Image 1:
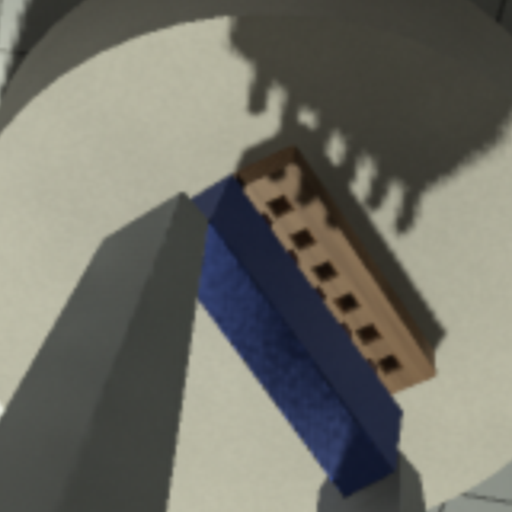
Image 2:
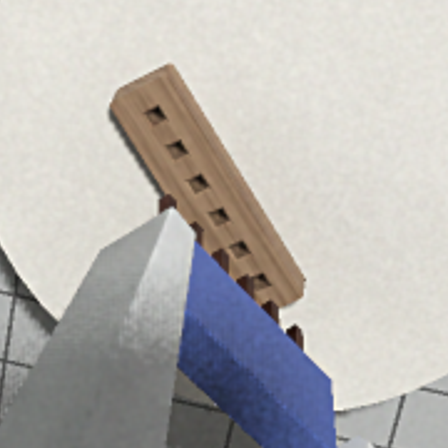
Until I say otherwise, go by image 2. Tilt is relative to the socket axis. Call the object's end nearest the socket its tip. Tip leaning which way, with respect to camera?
Toward the camera.
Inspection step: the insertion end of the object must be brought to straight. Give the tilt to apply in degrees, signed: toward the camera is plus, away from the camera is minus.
-10°
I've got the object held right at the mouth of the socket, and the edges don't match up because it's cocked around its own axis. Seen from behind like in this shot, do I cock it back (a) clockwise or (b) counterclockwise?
a
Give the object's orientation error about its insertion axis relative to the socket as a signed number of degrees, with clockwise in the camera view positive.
-6°
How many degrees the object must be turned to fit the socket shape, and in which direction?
6° clockwise
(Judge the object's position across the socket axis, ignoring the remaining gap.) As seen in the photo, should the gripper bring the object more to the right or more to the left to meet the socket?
It should bring it more to the left.
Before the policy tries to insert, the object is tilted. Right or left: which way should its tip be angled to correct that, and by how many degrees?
Right, 9 degrees
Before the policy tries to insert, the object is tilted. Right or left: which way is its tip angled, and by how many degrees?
Left, 9 degrees
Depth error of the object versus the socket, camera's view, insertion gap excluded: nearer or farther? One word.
farther
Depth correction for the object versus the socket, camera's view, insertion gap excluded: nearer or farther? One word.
nearer
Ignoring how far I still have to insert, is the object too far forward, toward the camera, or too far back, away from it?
It's too far back.
